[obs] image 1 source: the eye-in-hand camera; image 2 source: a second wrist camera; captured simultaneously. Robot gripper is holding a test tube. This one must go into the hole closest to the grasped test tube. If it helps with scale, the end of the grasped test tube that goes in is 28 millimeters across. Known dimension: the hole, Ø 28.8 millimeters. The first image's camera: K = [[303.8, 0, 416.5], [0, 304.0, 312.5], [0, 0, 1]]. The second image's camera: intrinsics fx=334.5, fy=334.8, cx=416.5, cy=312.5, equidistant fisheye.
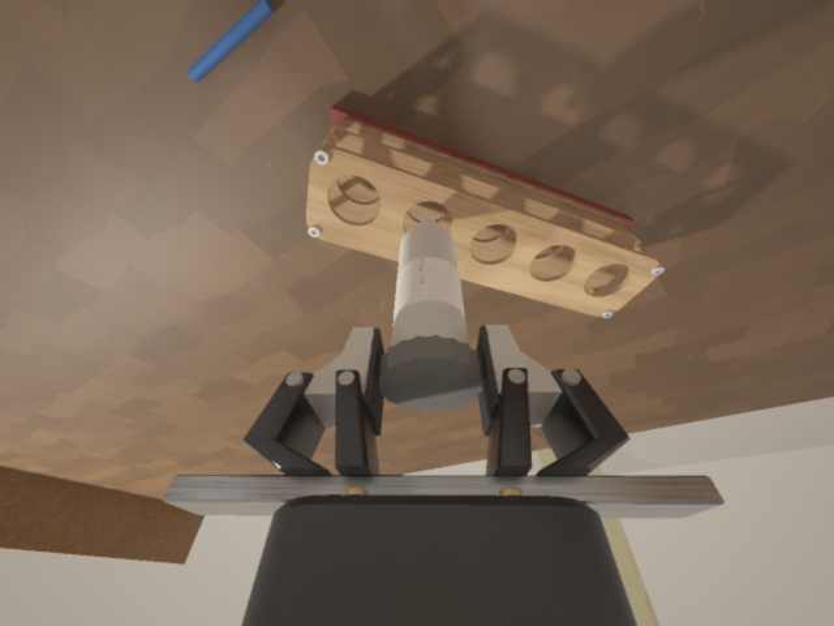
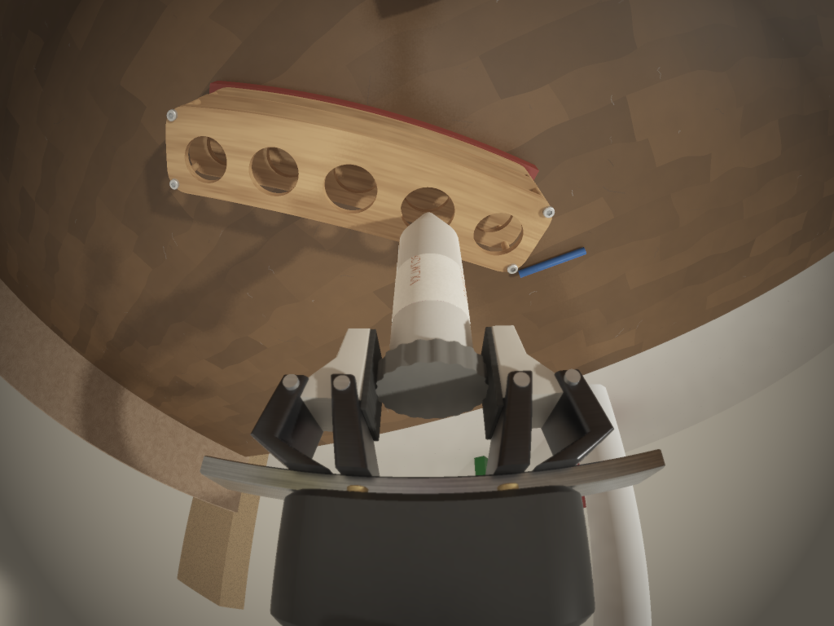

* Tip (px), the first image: (427, 223)
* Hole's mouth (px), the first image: (427, 225)
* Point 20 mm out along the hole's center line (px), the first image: (428, 244)
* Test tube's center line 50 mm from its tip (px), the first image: (428, 281)
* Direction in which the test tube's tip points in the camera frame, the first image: [0.01, -0.72, 0.69]
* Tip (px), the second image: (428, 218)
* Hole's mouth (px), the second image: (427, 211)
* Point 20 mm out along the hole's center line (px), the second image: (428, 231)
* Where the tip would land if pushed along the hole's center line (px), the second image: (428, 215)
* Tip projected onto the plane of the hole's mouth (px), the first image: (427, 220)

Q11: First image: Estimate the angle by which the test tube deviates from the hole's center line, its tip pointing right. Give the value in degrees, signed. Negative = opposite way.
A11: 0

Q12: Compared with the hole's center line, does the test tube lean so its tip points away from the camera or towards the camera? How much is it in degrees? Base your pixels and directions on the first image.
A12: 0°

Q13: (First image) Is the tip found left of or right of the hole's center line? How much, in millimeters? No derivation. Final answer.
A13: 0 mm

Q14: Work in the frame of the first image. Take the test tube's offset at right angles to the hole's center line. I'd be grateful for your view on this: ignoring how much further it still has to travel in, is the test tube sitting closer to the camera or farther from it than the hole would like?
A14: closer

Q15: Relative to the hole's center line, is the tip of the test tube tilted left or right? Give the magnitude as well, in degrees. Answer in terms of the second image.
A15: 0°
